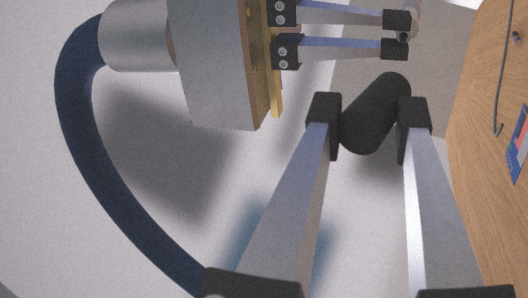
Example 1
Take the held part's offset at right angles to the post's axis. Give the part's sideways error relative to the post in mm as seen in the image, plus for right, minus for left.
+1.1 mm

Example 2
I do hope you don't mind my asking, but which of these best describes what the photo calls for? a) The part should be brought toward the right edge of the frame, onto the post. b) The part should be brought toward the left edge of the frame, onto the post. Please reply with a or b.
b

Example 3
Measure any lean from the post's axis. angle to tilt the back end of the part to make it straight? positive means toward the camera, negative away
-2°

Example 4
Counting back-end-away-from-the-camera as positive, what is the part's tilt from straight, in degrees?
-2 degrees

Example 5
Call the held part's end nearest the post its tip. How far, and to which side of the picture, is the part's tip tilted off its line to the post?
12° to the right

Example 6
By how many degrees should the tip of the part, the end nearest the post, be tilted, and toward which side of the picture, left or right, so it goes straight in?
12° to the left

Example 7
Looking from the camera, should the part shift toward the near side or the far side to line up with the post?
Far side

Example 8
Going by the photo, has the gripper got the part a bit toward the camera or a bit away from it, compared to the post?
A bit toward the camera, 1.6 mm.

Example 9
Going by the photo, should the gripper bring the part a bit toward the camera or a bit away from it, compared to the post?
A bit away from the camera, 1.6 mm.
